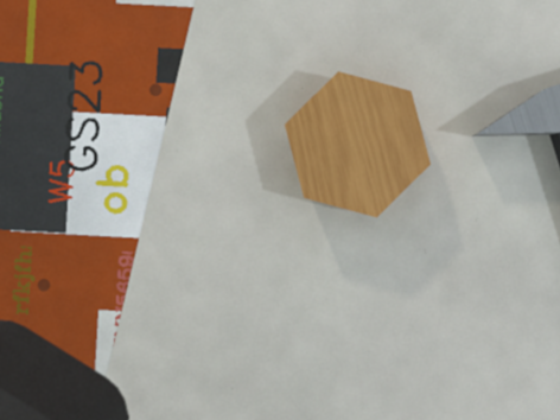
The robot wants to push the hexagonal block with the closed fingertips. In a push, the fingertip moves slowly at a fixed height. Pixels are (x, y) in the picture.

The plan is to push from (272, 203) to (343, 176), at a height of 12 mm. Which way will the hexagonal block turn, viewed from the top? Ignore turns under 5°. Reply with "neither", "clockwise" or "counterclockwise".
counterclockwise
